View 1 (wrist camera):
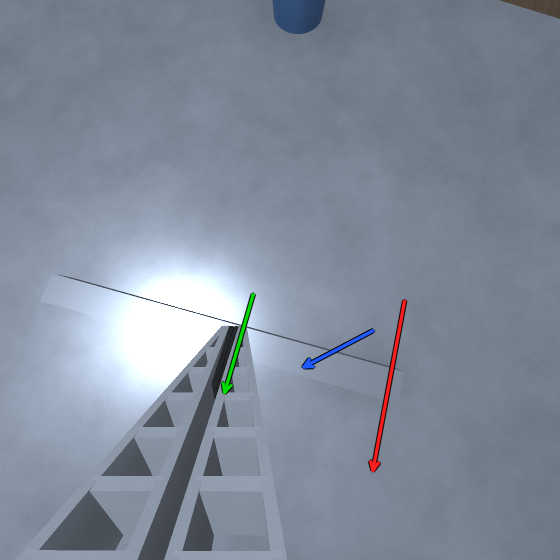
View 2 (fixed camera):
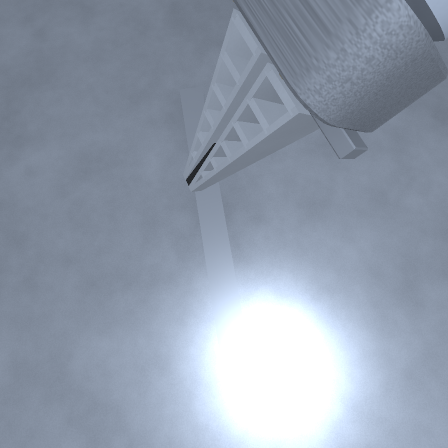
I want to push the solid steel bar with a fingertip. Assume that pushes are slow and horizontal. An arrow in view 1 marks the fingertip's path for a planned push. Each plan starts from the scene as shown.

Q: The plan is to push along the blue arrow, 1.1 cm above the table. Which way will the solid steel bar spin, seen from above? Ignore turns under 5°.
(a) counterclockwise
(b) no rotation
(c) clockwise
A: c

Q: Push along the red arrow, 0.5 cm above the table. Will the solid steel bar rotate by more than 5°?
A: Yes.

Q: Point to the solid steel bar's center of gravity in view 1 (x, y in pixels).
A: (219, 334)
